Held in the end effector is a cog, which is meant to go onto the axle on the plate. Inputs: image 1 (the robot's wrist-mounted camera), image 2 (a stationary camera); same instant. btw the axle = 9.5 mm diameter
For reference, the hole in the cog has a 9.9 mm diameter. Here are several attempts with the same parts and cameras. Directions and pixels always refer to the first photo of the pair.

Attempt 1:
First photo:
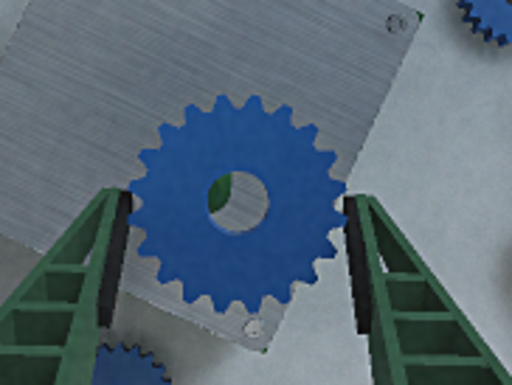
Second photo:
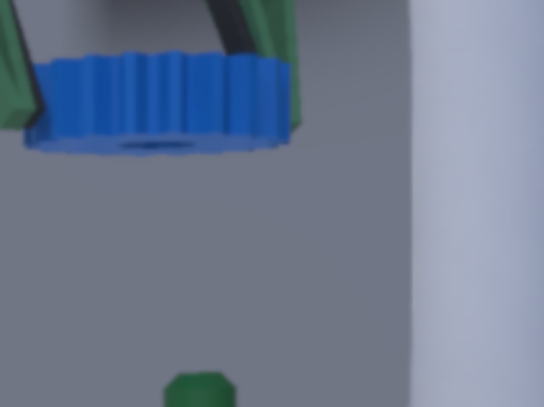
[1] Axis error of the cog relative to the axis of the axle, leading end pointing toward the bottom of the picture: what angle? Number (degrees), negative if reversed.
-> 3
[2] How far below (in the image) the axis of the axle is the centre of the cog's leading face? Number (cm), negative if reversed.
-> -0.06
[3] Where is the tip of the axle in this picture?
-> x=206, y=190
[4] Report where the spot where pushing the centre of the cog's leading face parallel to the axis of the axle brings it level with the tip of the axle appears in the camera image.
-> x=237, y=187
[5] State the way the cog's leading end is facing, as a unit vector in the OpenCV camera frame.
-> [-0.02, 0.06, 1.00]

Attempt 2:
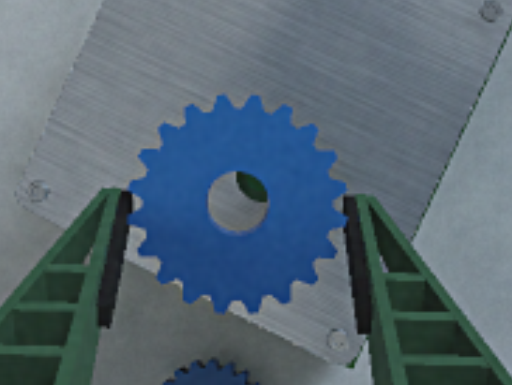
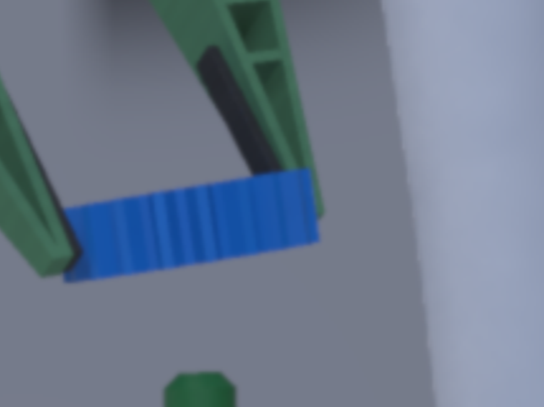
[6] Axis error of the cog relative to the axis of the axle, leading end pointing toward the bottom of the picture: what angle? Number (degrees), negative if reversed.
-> 0
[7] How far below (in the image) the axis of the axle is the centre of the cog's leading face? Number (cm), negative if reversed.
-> 0.37
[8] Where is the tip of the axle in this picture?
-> x=260, y=175
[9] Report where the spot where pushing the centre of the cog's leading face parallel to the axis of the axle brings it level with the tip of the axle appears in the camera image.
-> x=250, y=197
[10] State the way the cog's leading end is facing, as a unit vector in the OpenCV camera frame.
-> [-0.02, 0.06, 1.00]
